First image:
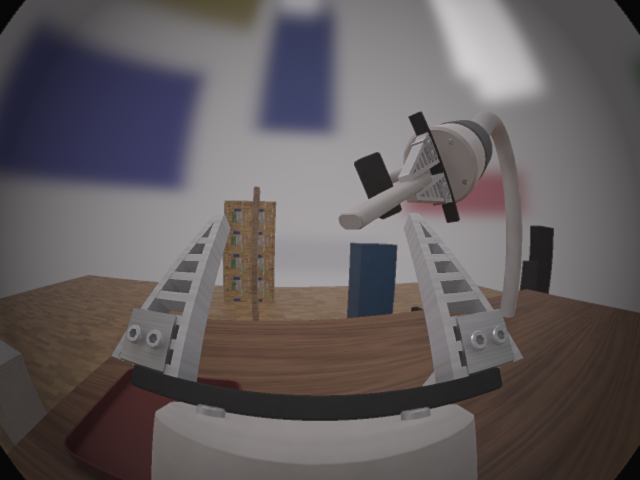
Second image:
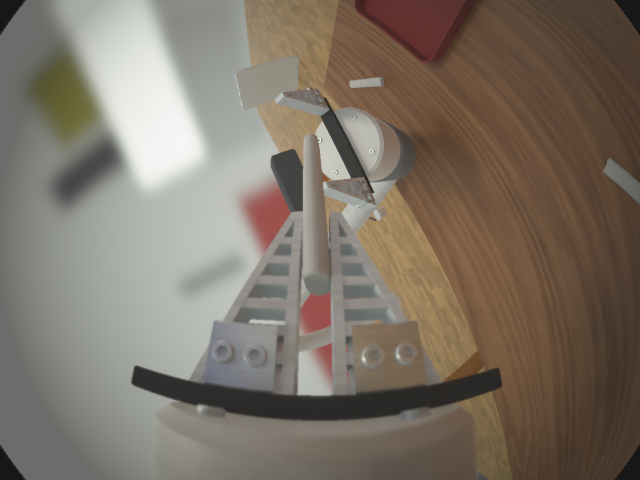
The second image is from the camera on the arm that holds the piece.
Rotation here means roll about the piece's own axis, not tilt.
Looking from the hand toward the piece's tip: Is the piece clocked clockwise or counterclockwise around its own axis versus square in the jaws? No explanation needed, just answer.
counterclockwise

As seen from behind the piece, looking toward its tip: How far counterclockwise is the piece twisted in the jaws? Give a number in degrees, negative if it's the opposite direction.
8

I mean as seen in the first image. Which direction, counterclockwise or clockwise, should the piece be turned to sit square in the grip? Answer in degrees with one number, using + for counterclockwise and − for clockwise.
8
